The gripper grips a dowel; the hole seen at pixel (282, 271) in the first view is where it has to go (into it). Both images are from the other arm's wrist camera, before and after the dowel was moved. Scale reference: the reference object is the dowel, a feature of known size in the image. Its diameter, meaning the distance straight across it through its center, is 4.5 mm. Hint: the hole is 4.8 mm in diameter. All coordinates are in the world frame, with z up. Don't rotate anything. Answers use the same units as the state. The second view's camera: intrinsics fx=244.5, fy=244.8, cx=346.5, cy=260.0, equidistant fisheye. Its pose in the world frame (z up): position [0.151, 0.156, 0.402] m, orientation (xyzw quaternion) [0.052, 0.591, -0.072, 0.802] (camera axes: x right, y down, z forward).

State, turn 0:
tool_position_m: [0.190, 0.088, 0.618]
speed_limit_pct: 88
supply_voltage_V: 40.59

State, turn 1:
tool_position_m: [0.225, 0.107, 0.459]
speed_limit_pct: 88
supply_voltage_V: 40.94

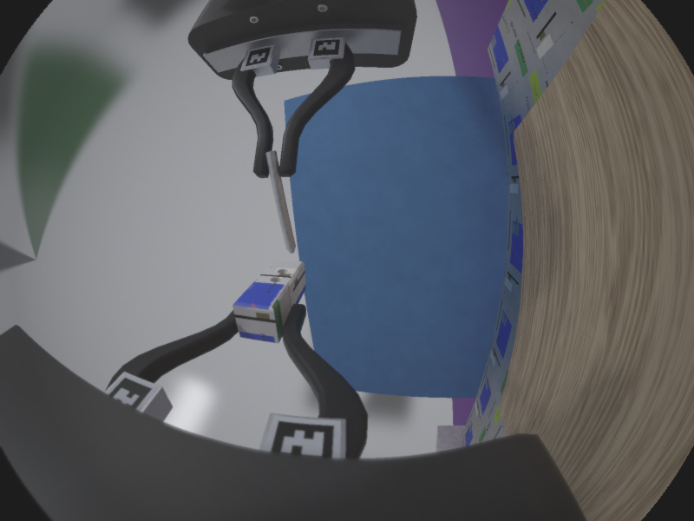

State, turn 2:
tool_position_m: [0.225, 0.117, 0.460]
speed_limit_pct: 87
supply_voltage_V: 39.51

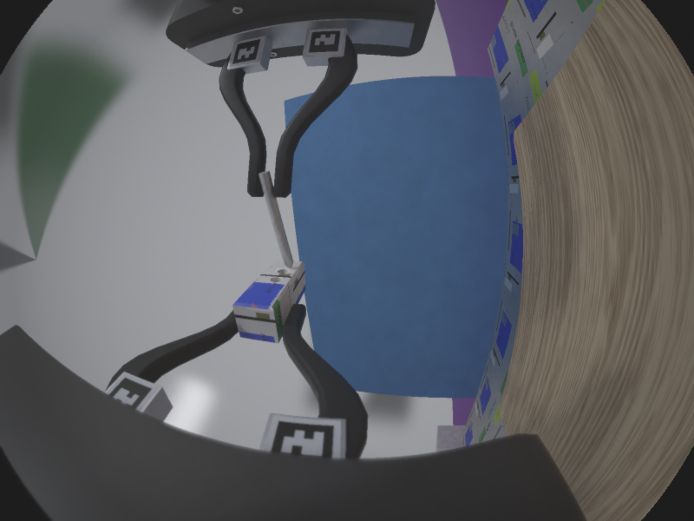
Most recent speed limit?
87%
